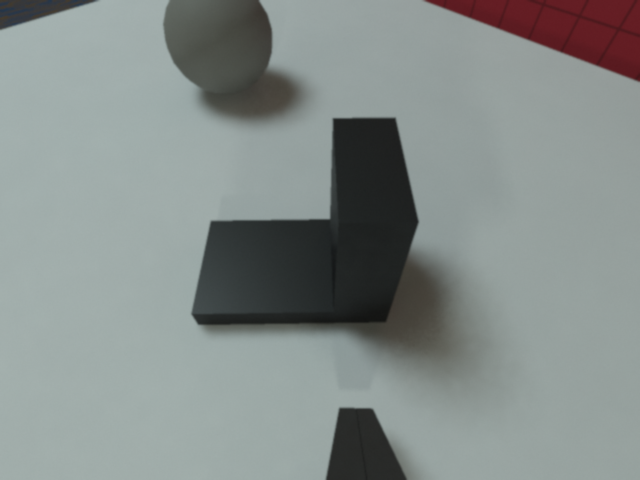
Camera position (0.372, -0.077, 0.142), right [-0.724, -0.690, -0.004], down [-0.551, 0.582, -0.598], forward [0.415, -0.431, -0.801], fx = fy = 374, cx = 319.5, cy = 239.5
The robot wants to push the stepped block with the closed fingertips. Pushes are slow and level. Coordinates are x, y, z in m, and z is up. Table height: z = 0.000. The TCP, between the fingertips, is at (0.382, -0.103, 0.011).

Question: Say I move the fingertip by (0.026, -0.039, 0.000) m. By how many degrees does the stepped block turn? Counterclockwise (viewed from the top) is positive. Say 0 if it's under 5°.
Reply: 10

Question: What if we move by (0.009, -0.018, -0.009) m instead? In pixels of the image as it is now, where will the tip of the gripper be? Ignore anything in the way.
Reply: (366, 369)

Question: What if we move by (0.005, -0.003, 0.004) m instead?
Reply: (351, 399)
